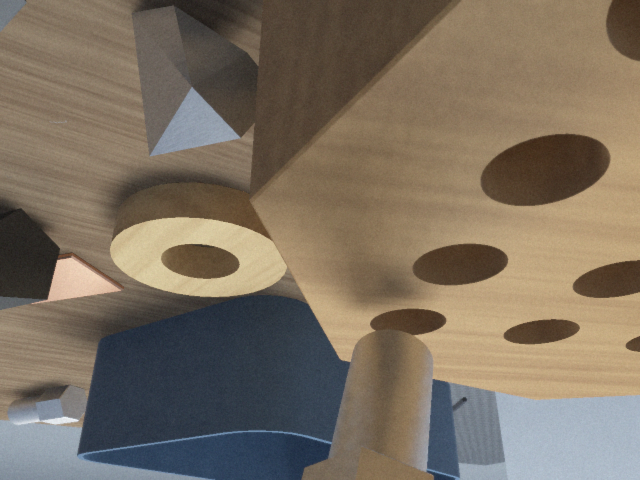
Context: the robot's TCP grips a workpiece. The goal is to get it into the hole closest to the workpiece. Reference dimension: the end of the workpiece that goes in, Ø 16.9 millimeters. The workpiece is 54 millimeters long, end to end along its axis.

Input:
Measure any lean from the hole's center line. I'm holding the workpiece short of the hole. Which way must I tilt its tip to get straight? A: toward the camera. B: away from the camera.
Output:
A

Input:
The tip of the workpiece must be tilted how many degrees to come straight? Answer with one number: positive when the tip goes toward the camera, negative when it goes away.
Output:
+30°

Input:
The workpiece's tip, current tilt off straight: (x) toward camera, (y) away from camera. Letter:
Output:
y

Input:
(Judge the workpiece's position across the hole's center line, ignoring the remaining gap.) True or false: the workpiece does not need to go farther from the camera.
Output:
False

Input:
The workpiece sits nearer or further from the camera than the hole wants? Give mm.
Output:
Nearer, 6.7 mm.

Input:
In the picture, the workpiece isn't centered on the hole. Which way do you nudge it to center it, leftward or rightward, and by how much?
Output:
Rightward, 3.9 mm

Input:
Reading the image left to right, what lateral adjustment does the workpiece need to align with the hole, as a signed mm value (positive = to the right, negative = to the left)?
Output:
+3.9 mm

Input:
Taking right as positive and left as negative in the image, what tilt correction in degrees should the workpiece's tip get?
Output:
-8°

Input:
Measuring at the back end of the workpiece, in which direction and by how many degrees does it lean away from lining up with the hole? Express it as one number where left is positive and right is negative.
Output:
+8°

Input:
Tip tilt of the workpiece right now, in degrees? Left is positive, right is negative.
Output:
-8°
